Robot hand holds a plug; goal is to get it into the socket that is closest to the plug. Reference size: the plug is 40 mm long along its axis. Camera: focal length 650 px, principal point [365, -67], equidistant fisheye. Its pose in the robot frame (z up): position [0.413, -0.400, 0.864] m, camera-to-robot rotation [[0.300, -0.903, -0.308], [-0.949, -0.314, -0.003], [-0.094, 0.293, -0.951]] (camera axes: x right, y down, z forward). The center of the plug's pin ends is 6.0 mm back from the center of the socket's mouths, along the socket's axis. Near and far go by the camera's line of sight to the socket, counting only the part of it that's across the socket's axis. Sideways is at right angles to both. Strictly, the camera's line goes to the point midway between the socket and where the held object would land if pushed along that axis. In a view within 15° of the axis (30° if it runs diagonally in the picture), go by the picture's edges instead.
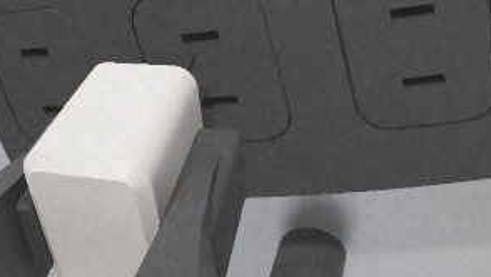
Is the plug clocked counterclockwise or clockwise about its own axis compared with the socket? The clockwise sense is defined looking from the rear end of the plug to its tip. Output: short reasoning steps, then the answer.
Across its tip, its midline runs from [164, 88] to [200, 90]
Matched to the socket, that would run from [165, 91] to [199, 87]
So it's rolled about 10° clockwise
So: clockwise

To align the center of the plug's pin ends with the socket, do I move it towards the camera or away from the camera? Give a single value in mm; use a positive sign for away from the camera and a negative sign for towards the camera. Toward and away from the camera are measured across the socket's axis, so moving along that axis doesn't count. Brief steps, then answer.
Tip at [182, 89], socket at [210, 71]
Gap along the axis ≈ 6.0 mm
Pushed straight in, it lands at [193, 72]
Its miss has a component of 10.0 px away from the camera
Scale that way ≈ 4.64 px/mm
Offset = 10.0 / 4.64 = 2.2 mm
So: -2.2

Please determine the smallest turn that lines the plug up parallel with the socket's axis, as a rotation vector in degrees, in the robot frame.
[-5, -3, 0]

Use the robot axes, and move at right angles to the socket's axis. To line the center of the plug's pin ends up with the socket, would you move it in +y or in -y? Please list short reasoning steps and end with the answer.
Move right ≈ 2.3 mm, along [-0.29, -0.96, 0.00]
Move away from the camera ≈ -2.2 mm, along [-0.96, 0.29, 0.00]
y: 2.3 × -0.96 + -2.2 × 0.29 = -2.8 mm
So: -y

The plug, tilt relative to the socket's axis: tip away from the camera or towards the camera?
away

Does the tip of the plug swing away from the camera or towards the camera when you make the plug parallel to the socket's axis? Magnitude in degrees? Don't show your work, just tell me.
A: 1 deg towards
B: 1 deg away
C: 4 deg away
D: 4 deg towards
D

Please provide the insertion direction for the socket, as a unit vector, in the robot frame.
[0.00, 0.00, -1.00]

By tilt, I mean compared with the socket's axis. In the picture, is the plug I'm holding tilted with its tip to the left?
Yes

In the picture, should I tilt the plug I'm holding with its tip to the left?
No

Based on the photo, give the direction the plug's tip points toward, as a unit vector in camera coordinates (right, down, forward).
[0.00, -0.28, 0.96]

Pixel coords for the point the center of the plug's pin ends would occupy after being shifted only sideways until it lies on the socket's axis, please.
[199, 88]

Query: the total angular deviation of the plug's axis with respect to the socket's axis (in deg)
6
